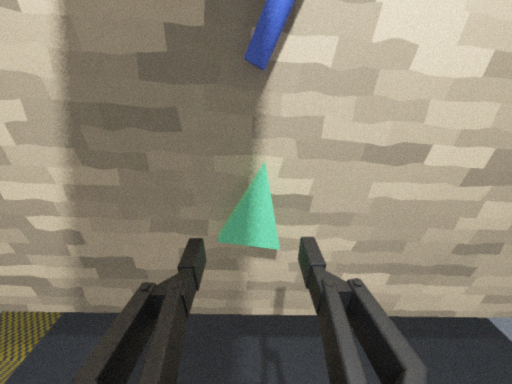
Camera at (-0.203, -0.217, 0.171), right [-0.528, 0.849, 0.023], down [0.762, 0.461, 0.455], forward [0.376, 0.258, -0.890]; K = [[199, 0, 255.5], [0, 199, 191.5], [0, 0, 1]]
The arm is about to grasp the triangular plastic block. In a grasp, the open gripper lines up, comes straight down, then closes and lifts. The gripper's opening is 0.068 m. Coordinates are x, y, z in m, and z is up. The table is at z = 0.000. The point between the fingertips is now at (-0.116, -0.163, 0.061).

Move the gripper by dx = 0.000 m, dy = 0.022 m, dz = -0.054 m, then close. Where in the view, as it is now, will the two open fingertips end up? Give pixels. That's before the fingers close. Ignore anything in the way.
(236, 220) and (304, 219)

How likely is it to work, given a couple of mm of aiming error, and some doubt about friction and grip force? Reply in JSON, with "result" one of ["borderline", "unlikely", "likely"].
{"result": "unlikely"}

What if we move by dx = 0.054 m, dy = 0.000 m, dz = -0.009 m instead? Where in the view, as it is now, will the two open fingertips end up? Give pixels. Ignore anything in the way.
(180, 282) and (258, 281)

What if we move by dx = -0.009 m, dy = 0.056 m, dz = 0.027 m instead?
(281, 303) and (383, 301)
